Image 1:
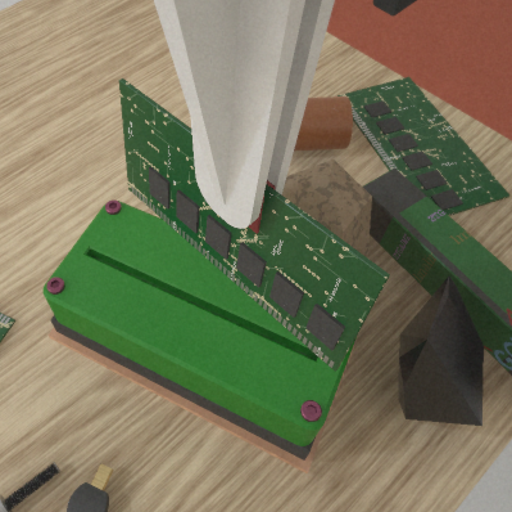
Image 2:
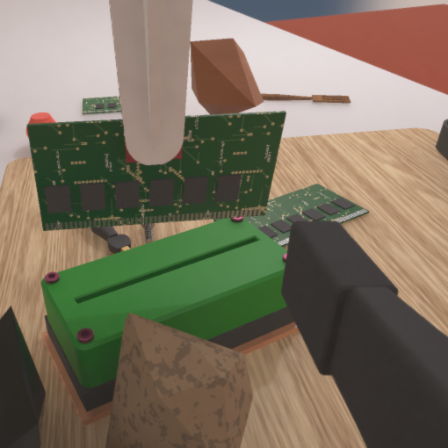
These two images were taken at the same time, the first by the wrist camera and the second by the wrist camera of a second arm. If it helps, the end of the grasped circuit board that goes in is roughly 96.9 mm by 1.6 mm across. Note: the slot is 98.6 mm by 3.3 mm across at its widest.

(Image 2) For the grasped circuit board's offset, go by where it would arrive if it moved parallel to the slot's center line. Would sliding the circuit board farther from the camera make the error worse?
No
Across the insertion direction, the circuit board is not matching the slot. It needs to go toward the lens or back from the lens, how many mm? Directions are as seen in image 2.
Back from the lens, 5.8 mm.
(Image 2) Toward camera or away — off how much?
5.8 mm toward the camera.
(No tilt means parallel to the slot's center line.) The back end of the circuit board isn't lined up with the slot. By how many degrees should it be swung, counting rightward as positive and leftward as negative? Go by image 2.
-2.6°
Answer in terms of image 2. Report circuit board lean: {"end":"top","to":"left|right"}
{"end":"top","to":"right"}
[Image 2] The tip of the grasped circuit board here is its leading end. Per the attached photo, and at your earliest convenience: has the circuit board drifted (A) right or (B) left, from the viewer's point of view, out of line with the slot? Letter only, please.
B
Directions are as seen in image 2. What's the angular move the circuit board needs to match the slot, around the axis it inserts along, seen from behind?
19.9 degrees counterclockwise
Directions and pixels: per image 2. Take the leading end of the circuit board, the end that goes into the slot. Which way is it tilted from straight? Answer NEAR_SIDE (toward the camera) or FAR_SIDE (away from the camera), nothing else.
FAR_SIDE
